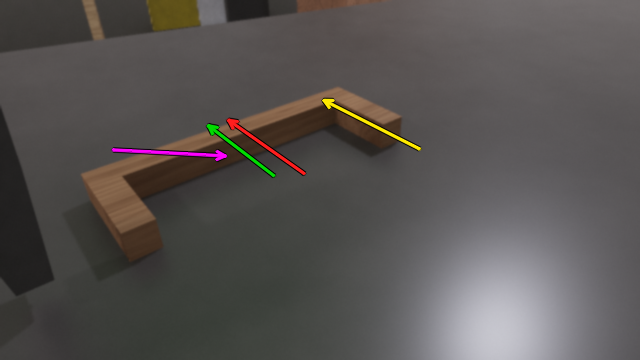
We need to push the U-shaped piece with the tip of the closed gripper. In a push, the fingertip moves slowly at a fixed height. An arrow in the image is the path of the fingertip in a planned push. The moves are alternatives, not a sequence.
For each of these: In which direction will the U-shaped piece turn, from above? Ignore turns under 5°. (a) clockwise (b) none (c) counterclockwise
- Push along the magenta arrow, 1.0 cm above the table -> c
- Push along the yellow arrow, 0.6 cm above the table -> c
